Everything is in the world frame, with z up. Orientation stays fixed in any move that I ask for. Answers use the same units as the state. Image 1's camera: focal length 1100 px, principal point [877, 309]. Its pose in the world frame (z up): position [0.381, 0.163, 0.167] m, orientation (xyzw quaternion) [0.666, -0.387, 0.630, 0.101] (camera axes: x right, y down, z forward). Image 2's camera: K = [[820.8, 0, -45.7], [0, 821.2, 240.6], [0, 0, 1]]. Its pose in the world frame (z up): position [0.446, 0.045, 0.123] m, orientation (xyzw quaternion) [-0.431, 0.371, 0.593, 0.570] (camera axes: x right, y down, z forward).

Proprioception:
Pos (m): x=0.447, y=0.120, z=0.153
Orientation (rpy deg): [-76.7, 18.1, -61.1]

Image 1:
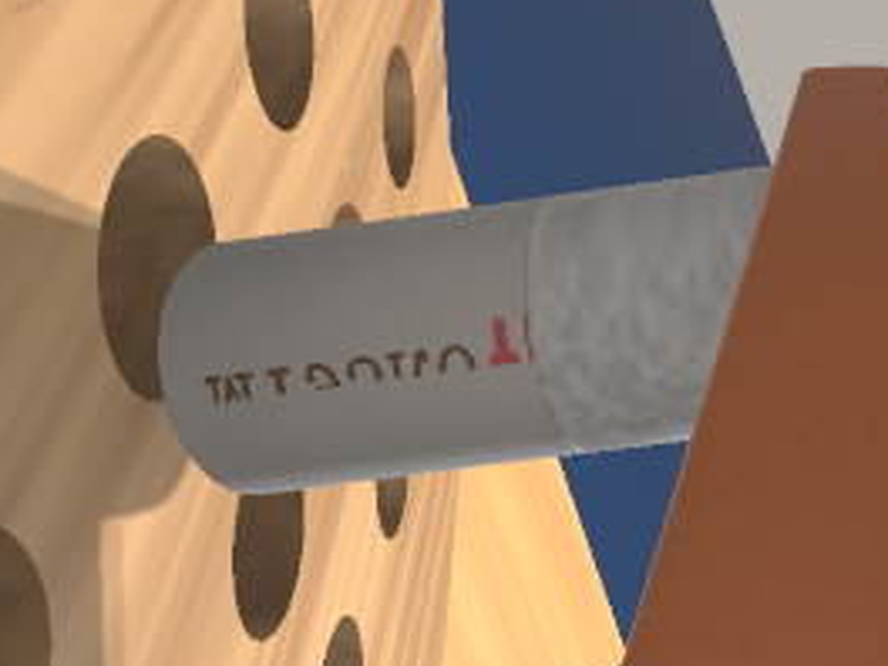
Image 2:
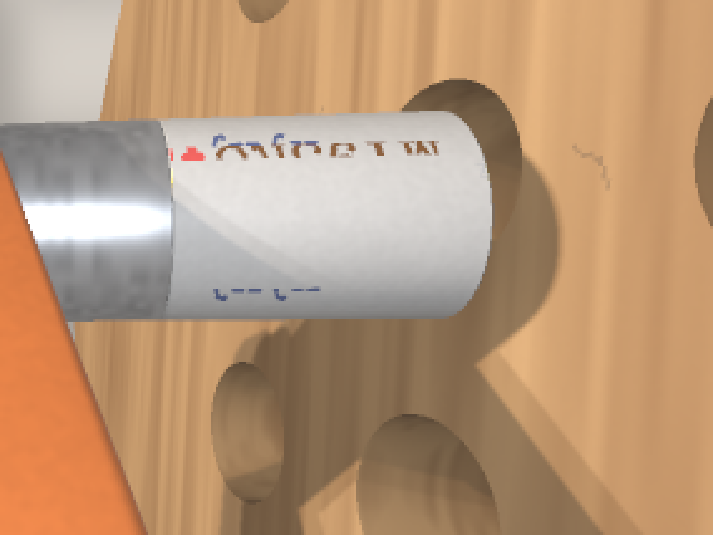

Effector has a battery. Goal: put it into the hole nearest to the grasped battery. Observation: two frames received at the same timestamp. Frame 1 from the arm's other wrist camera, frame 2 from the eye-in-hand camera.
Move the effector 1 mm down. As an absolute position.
x=0.447, y=0.120, z=0.152

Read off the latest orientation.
[-76.7, 18.1, -61.1]
